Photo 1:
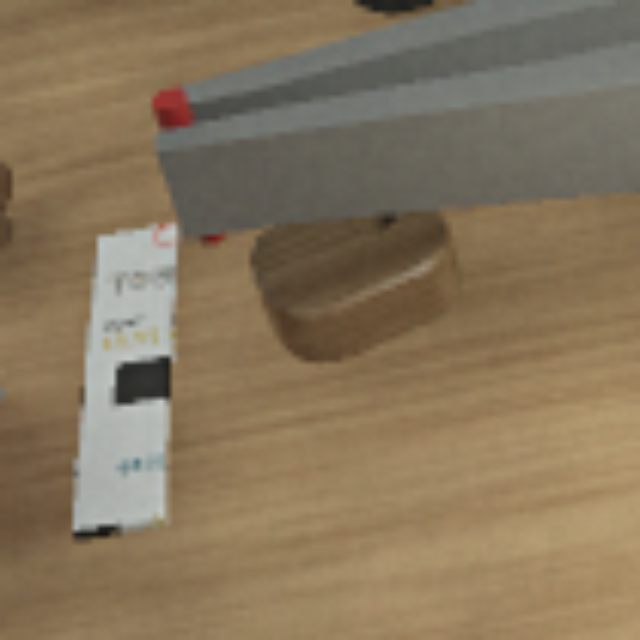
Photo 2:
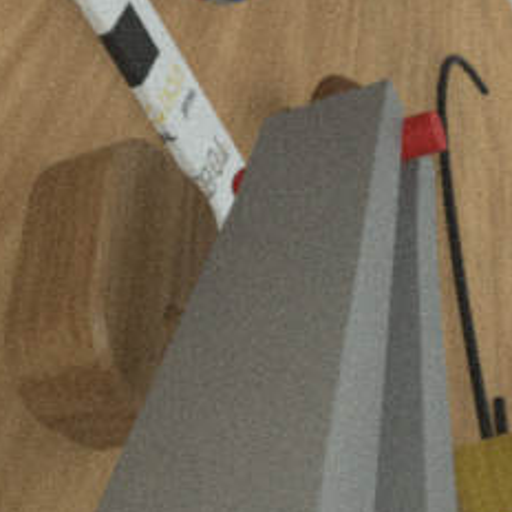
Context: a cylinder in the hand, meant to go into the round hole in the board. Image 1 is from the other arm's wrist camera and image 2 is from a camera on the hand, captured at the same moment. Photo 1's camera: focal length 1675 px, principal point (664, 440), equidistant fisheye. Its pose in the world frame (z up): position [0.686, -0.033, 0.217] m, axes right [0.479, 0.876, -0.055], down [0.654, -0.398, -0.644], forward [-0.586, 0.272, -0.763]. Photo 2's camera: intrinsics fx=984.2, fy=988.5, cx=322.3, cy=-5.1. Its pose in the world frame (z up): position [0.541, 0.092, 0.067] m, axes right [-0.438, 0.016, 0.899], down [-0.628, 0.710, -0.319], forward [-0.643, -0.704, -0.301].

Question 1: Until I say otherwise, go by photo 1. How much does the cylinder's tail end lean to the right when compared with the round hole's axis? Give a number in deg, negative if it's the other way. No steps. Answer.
0.0
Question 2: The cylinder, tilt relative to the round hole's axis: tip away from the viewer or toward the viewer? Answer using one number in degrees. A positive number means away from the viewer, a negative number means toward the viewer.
-0.1
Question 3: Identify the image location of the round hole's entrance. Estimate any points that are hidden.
(373, 218)
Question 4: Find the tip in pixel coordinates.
(214, 241)
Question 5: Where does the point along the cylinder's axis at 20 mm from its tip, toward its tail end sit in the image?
(191, 169)
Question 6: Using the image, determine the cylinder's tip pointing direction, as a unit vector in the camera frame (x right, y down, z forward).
[0.06, 0.64, 0.76]
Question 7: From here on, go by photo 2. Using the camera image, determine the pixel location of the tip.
(234, 190)
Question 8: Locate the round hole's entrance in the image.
(180, 332)
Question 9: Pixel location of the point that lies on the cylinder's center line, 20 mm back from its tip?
(336, 160)
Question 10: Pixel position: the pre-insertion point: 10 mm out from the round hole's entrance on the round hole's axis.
(240, 317)
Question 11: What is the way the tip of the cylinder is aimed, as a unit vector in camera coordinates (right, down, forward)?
[-0.90, 0.32, 0.30]
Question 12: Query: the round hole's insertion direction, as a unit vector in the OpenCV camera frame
[-0.90, 0.32, 0.30]
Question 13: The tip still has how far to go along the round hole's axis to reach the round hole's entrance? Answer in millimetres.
0.2 mm
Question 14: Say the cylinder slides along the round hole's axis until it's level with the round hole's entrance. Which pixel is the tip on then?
(233, 190)
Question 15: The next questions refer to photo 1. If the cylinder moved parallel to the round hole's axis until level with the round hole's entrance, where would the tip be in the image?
(214, 241)
